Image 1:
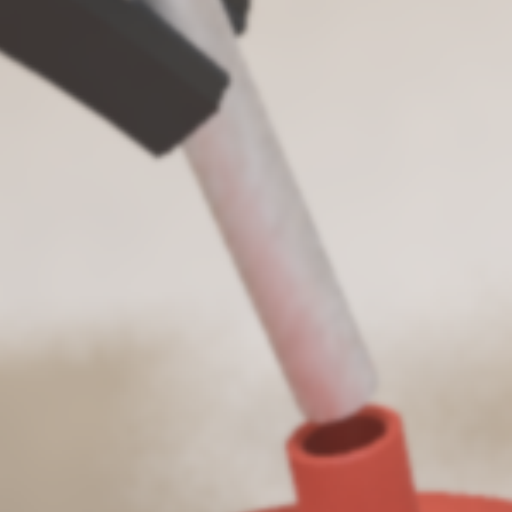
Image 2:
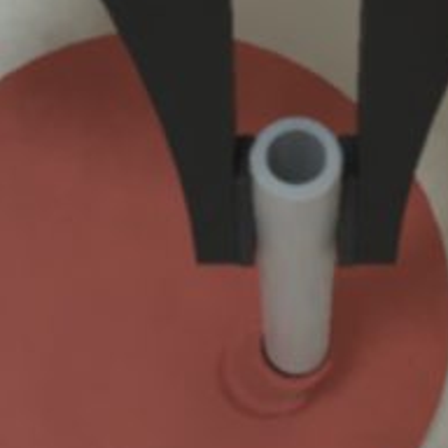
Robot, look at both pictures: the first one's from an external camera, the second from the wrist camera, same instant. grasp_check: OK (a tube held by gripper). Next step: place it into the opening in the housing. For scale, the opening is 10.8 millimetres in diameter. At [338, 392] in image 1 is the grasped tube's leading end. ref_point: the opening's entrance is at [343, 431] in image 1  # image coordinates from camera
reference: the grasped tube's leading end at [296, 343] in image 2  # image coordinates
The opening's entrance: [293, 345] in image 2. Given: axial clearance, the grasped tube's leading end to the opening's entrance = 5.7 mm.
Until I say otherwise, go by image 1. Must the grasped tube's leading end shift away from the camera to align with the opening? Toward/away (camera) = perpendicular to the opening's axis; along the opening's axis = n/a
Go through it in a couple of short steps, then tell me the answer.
Image 1: tip at [338, 392], opening at [343, 431]
Image 2: tip at [296, 343], opening at [293, 345]
Let g be the gap along the axis, d the offset away from image 1's camera, and s the offset to the right in image 1
s ≈ 0.4 mm
In image 1 it looks 4.7 mm out along the axis: 0.9 g + 0.45 d = 4.7
In image 2 it looks 0.6 mm out along the axis: 0.26 g + 0.85 d - 0.46 s = 0.6
Solving: g = 5.6 mm, d = -0.8 mm
Answer: Yes

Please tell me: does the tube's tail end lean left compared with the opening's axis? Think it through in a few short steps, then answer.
Tip at [338, 392]
50 mm back along its center line: [195, 62]
If it were straight, that would be at [262, 17]
The difference has a component of 73.1 px left
At about 8.74 px/mm, that's 73.1 / 8.74 = 8.4 mm
Its tail end leans asin(8.4 / 50) = 10° that way, so its tip points right
Answer: Yes

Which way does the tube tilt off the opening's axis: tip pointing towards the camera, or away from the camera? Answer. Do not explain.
Away
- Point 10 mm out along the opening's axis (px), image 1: [328, 360]
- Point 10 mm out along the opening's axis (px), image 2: [305, 335]
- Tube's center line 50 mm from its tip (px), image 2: [296, 229]
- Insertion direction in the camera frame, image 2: [-0.20, 0.27, 0.94]
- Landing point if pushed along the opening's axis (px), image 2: [289, 348]
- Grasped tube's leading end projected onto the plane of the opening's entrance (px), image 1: [347, 433]

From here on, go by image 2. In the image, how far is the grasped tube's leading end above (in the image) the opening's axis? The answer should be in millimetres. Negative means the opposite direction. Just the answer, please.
-0.6

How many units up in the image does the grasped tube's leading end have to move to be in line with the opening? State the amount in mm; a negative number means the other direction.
0.6
